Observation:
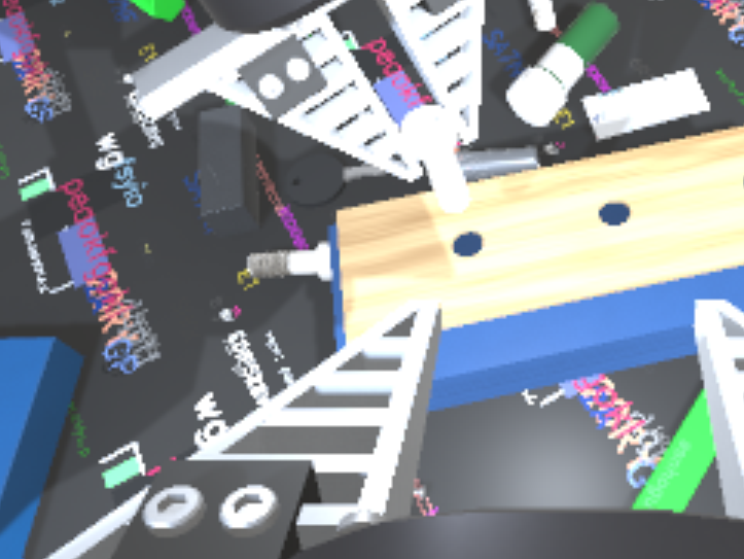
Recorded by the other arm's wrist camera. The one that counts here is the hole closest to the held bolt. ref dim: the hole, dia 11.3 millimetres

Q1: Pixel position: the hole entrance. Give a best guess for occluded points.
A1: (467, 243)
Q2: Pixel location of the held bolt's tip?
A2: (455, 201)
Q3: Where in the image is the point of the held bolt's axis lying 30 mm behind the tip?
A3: (431, 137)
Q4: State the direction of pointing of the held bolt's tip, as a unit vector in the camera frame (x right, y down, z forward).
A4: [0.13, 0.57, 0.81]
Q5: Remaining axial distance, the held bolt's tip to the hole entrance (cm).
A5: 2.61 cm
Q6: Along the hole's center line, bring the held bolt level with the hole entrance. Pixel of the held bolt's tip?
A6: (470, 243)
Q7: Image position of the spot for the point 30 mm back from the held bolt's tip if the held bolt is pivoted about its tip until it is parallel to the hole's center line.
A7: (436, 143)
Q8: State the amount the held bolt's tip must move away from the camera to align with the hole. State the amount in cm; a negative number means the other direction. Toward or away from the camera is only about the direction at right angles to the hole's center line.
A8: +0.06
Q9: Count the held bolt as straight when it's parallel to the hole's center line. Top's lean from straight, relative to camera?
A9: 5.9° away from the camera.
